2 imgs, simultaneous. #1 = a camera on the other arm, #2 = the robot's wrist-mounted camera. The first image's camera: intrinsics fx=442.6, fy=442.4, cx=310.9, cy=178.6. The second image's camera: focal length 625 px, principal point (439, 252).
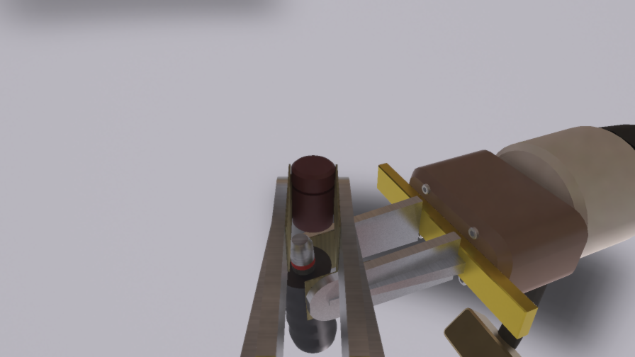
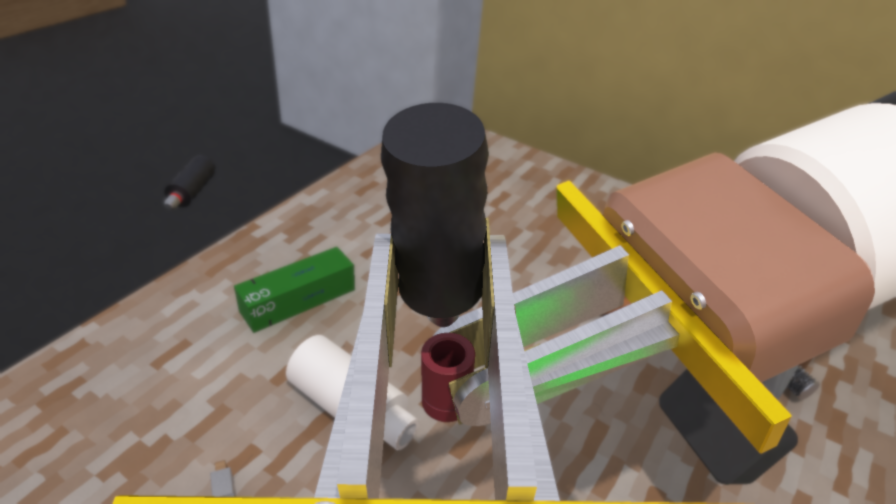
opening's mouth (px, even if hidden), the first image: (312, 220)
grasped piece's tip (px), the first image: (299, 239)
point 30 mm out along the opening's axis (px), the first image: (312, 277)
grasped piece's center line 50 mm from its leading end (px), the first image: (311, 316)
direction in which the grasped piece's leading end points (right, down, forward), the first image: [-0.09, -0.78, -0.62]
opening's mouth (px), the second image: (448, 352)
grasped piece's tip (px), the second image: (443, 317)
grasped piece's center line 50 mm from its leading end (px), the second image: (436, 182)
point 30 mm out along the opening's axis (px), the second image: (450, 274)
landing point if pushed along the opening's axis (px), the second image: (442, 339)
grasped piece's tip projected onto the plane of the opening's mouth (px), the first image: (299, 220)
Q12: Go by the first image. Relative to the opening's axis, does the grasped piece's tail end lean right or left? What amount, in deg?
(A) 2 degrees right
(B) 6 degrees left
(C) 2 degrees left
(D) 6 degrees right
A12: D
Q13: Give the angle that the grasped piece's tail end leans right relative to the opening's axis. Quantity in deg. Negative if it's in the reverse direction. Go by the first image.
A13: +6
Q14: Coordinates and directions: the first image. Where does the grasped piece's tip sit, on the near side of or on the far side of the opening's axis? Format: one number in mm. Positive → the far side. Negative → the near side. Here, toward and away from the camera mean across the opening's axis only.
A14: 0
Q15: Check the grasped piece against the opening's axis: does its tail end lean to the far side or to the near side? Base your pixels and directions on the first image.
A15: far side
